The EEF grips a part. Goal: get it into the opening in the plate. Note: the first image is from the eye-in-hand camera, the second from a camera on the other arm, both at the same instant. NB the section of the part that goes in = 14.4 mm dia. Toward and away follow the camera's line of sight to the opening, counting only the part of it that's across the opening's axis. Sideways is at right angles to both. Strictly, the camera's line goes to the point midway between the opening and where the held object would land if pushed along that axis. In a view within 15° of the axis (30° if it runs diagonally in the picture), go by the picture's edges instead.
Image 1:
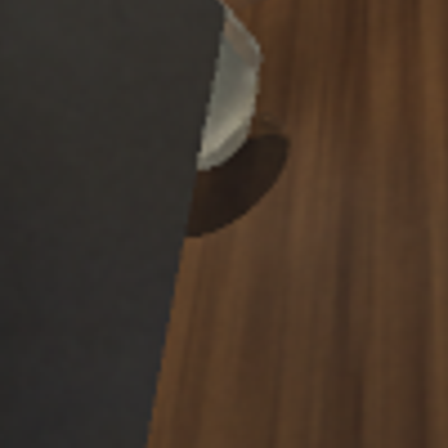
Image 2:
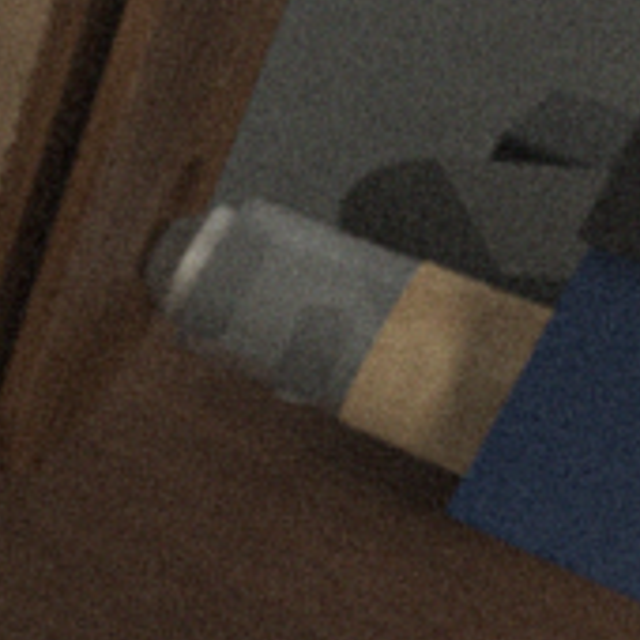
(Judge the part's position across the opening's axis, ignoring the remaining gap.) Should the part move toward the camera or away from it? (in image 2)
toward

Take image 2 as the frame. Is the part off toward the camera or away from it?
away

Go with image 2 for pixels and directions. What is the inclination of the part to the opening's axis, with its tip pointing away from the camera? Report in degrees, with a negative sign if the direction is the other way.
0.0

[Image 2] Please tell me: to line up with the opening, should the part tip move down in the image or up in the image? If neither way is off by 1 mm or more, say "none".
up

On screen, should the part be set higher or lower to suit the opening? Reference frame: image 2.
higher
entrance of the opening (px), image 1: (217, 173)
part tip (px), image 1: (217, 140)
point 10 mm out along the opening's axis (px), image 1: (153, 105)
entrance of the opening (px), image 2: (169, 219)
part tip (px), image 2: (160, 250)
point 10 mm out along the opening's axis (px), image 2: (257, 254)
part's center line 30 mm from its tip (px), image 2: (431, 362)
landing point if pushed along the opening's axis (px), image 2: (159, 250)
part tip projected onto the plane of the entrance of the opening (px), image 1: (218, 141)
